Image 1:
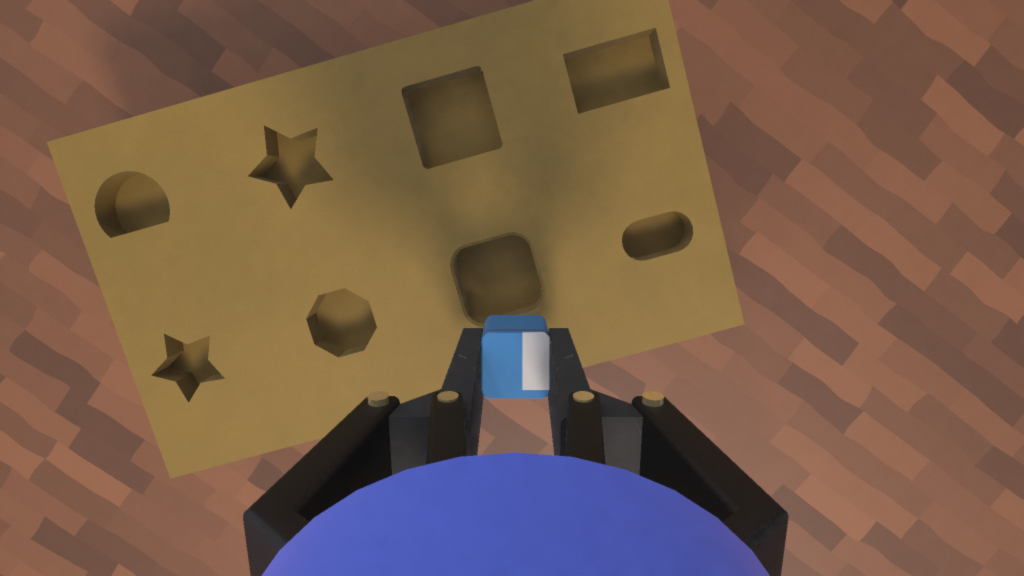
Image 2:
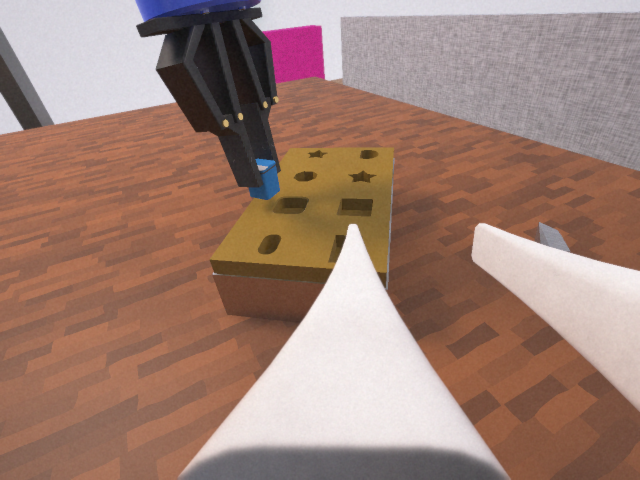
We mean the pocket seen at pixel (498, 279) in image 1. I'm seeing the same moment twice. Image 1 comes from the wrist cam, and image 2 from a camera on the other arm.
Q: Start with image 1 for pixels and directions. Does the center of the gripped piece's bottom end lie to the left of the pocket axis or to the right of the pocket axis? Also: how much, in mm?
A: Right, 5.8 mm
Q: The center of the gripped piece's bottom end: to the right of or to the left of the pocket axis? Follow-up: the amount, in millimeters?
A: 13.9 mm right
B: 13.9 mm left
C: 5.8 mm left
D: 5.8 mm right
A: D
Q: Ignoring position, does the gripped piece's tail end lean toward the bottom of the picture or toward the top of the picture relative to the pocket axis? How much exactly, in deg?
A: 0 degrees
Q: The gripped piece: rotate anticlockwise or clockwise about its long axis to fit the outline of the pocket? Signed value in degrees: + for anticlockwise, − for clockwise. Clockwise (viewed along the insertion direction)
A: +16
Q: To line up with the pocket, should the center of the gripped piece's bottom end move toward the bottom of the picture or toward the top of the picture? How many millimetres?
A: Up, 19.2 mm
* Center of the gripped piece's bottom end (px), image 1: (515, 344)
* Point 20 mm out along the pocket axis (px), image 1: (496, 288)
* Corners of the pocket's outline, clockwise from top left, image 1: (448, 252), (525, 230), (547, 307), (470, 328)
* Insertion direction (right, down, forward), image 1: [0.00, -0.13, 0.99]
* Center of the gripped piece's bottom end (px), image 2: (265, 193)
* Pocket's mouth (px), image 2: (290, 204)
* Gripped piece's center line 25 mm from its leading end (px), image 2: (259, 165)
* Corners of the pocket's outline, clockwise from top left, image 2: (280, 196), (309, 197), (301, 213), (270, 212)
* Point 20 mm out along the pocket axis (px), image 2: (287, 183)
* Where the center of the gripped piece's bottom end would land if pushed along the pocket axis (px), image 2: (267, 204)
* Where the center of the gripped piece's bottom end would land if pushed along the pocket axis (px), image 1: (515, 337)
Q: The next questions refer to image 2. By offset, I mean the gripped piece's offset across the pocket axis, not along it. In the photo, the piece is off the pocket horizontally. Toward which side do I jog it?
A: The right side
